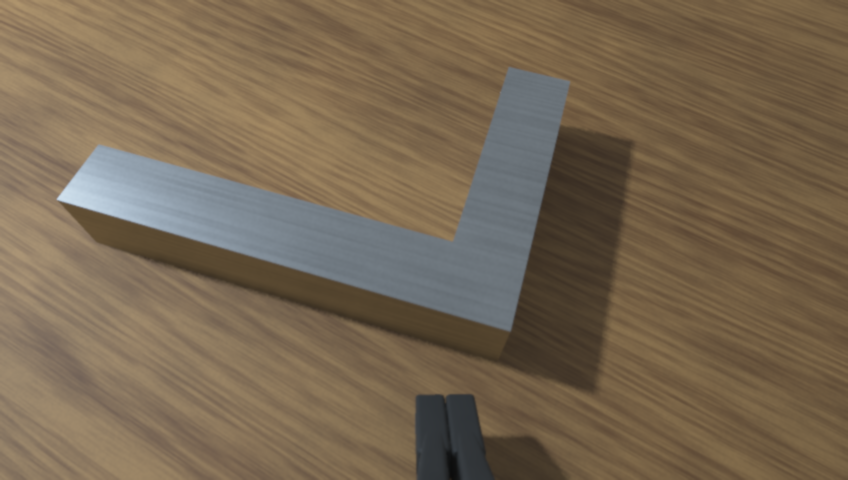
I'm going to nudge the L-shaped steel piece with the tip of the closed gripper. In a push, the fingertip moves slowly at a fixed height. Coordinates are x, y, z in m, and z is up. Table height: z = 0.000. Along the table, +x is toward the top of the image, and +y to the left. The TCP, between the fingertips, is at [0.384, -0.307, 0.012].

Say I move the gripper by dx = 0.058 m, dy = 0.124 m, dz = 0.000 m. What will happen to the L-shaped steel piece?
It slides along with almost no turn.
